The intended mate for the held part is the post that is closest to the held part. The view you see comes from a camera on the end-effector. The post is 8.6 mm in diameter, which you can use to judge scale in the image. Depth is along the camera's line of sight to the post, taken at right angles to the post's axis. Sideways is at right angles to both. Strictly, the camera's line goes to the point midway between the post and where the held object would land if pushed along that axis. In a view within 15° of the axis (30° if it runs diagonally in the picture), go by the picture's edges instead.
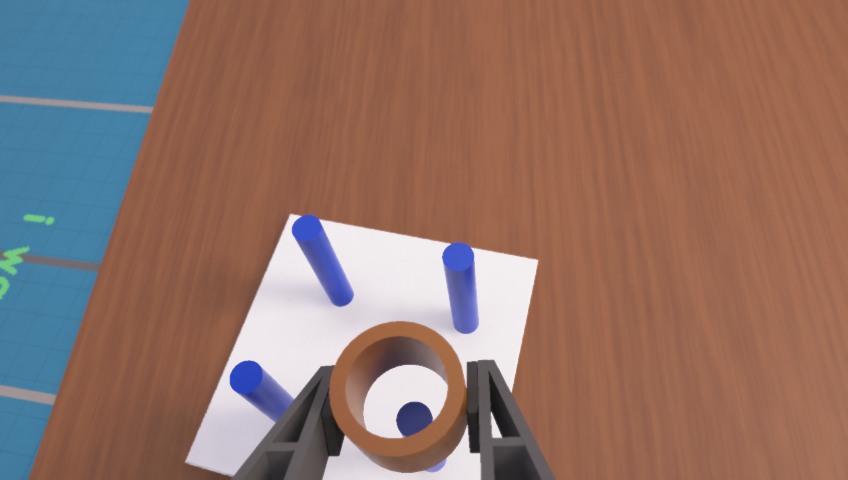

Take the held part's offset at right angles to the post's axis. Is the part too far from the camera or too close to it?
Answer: Too far from the camera, by 0.8 mm.
